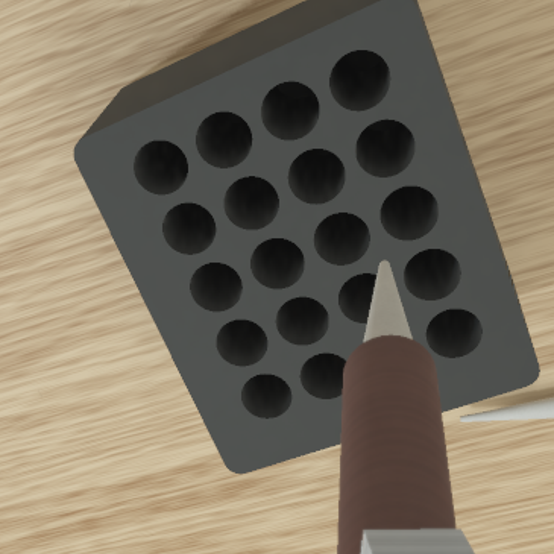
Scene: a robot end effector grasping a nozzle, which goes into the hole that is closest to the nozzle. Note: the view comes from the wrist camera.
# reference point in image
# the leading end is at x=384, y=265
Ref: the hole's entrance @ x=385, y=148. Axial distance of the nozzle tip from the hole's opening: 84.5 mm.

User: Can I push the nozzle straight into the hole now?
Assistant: Yes. It's lined up and straight, so guide it straight in.
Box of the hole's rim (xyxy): [355, 119, 415, 177]
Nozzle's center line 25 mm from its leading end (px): x=386, y=316
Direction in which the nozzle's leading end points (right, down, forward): [0.19, -0.50, 0.84]
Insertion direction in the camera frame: [0.19, -0.50, 0.84]
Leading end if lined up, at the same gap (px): x=392, y=265
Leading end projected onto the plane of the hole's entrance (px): x=379, y=148
